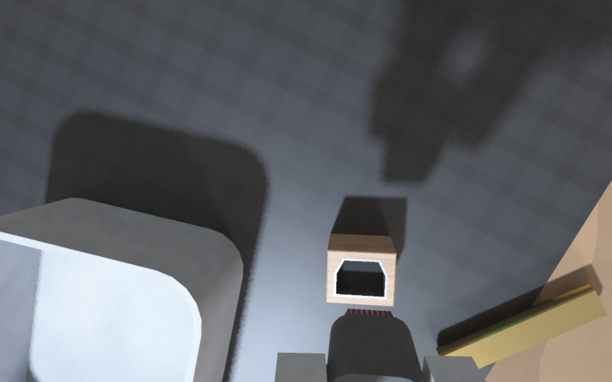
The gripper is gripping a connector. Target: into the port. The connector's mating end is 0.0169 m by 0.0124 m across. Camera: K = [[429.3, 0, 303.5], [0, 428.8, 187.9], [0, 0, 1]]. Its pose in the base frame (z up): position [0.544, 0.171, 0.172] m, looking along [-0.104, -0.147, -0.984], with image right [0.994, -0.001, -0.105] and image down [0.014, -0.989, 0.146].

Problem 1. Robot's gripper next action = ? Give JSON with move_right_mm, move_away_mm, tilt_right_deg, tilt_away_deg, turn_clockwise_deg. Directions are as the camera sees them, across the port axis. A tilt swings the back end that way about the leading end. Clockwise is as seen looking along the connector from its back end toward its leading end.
{"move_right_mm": -1.1, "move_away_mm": -3.0, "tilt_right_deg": 0, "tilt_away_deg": 0, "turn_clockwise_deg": 0}

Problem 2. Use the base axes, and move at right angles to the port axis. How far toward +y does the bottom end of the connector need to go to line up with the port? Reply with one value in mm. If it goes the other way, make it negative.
2.8

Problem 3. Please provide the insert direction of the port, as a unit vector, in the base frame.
[0.00, 0.00, -1.00]

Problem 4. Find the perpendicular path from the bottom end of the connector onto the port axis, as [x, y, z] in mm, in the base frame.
[-1.4, 2.8, 0.0]
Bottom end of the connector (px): (368, 330)
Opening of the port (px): (360, 278)
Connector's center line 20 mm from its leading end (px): (371, 370)
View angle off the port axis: 20°
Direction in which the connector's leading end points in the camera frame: [0.11, -0.14, 0.98]
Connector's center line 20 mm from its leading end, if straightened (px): (372, 370)
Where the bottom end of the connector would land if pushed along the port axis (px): (364, 286)
